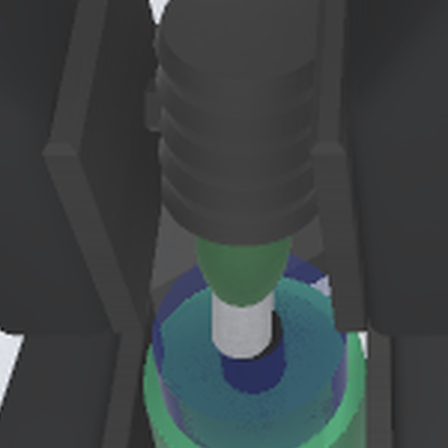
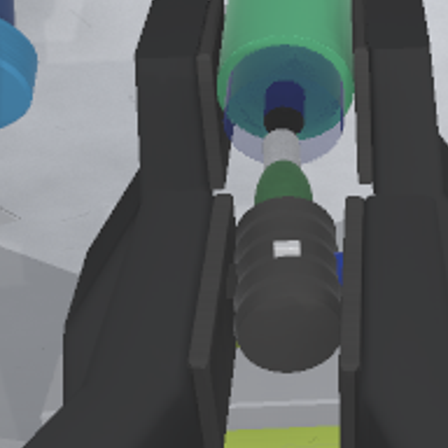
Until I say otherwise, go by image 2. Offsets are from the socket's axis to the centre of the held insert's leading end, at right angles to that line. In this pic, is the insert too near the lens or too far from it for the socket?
Too far
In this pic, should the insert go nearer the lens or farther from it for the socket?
Nearer
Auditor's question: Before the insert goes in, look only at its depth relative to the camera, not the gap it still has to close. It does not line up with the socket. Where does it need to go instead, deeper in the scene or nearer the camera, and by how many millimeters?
Nearer the camera, 1.7 mm
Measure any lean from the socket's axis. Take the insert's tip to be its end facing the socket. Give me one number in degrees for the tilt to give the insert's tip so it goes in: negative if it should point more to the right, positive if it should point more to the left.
-3.5°
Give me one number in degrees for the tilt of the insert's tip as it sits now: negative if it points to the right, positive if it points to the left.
+3.5°
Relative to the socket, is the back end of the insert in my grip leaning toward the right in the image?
Yes
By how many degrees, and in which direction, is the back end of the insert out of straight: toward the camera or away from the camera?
6.3°, toward the camera
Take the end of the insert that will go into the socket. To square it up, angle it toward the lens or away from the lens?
Toward the lens
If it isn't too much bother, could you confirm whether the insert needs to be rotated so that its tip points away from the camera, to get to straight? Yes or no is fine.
No
